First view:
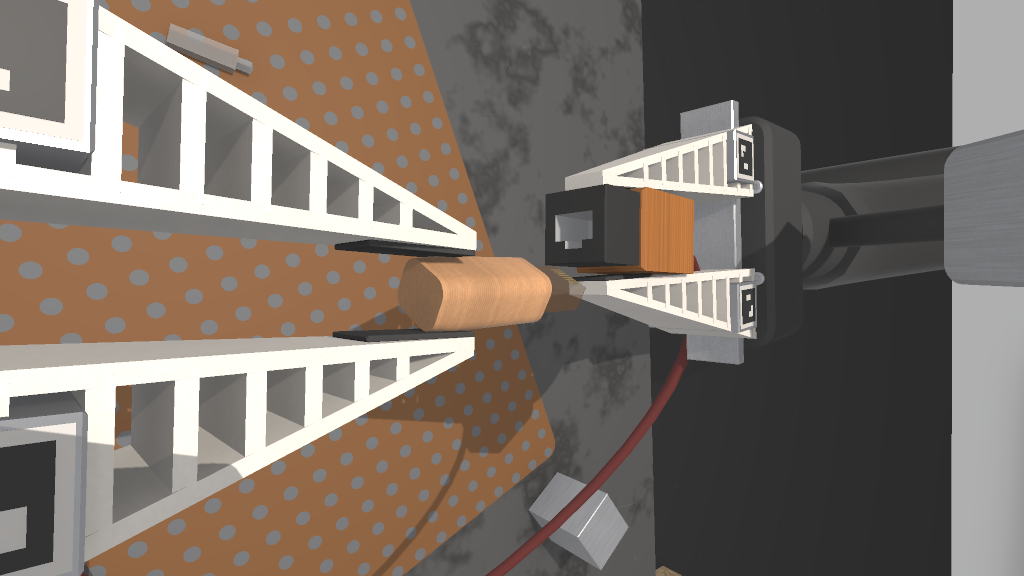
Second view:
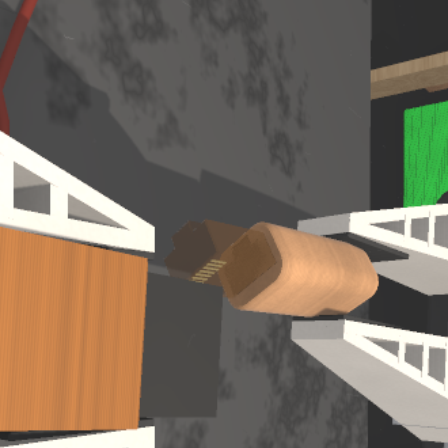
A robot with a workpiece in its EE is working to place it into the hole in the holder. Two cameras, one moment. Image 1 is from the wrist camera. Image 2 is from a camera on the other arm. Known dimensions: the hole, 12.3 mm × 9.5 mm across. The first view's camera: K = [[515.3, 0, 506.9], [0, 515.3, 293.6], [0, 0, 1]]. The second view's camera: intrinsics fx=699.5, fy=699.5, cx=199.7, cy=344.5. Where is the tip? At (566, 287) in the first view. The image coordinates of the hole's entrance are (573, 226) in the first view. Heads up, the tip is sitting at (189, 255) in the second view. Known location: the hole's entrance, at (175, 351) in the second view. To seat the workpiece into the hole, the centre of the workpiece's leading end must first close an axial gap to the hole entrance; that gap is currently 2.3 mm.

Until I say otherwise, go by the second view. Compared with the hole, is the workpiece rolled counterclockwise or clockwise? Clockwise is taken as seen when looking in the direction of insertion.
clockwise
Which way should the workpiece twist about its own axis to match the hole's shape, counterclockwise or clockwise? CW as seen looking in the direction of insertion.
counterclockwise
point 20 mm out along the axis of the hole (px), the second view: (255, 359)
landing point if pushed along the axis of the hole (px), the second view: (179, 253)
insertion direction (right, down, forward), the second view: [-0.71, -0.08, -0.70]
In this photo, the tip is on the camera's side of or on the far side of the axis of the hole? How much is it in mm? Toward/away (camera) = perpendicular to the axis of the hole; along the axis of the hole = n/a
far side, 3.0 mm
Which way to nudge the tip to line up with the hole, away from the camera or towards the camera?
towards
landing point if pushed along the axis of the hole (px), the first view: (571, 287)
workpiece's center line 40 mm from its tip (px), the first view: (445, 293)
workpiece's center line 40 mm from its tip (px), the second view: (328, 279)
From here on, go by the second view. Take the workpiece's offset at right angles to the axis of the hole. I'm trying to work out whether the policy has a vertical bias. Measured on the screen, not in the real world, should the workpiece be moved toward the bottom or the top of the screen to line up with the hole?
Bottom
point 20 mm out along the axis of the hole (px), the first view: (521, 218)
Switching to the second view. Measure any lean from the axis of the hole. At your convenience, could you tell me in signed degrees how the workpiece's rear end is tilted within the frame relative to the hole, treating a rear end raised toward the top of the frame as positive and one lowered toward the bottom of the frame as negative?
+2°
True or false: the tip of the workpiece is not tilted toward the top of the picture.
True
